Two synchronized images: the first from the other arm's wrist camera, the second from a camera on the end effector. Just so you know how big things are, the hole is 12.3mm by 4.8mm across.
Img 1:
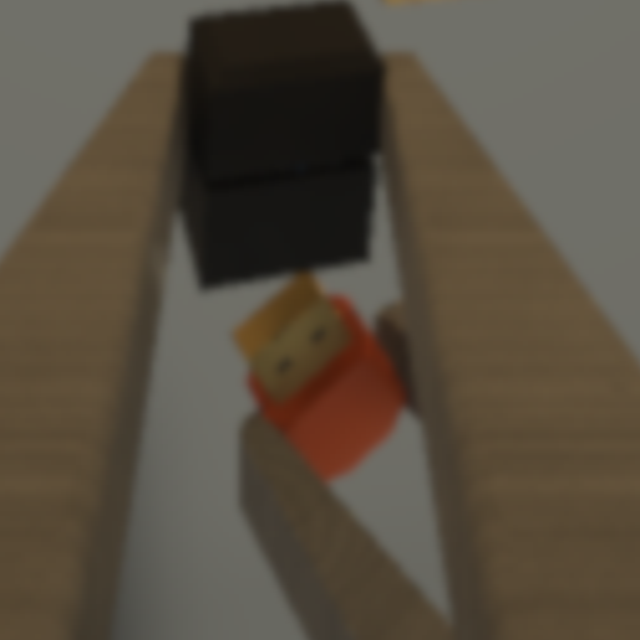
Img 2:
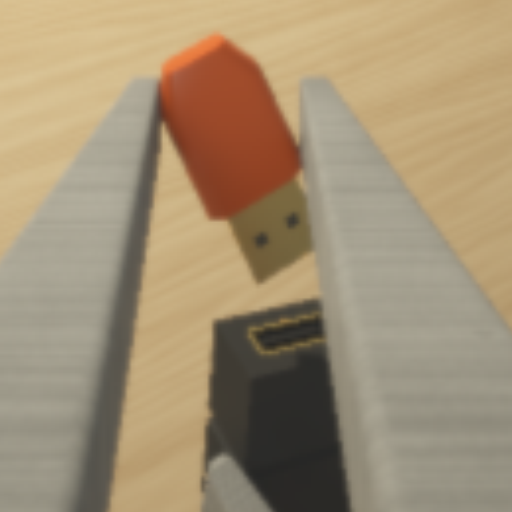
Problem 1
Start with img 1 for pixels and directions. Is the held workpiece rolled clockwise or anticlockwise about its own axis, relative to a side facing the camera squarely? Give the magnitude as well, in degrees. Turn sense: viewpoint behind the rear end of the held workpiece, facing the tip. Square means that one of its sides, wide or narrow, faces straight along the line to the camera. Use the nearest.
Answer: 3° anticlockwise

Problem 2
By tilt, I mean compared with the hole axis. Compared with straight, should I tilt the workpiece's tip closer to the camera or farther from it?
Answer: Farther from the camera.

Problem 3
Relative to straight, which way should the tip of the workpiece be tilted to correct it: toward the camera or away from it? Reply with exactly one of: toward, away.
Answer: away

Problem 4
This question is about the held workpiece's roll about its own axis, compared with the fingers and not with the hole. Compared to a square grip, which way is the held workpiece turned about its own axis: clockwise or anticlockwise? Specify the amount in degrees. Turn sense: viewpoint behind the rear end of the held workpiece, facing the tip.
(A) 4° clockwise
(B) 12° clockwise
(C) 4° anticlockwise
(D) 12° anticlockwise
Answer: D

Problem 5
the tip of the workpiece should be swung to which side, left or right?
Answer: right

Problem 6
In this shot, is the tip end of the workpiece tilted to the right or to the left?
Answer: It's tilted to the left.

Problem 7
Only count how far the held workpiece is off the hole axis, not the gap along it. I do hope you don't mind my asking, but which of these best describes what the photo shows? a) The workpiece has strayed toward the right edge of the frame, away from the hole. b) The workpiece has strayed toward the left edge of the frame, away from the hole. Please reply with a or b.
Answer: a

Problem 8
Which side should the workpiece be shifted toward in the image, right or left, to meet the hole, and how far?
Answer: Left, 1 mm

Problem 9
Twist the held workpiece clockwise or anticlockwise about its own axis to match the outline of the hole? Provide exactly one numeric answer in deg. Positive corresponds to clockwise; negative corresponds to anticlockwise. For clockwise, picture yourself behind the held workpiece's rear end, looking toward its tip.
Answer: -13
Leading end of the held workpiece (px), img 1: (277, 312)
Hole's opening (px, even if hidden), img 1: (271, 233)
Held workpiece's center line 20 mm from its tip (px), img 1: (327, 386)
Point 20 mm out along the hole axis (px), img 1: (261, 371)
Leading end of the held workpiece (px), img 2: (289, 257)
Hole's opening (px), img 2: (292, 333)
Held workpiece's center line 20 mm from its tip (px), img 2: (232, 137)
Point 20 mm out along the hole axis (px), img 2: (302, 200)
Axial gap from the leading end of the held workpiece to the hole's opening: 12 mm
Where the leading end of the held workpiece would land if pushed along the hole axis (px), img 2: (283, 335)
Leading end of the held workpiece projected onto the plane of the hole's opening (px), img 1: (283, 231)

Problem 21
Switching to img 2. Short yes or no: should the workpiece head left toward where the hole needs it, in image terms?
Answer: No
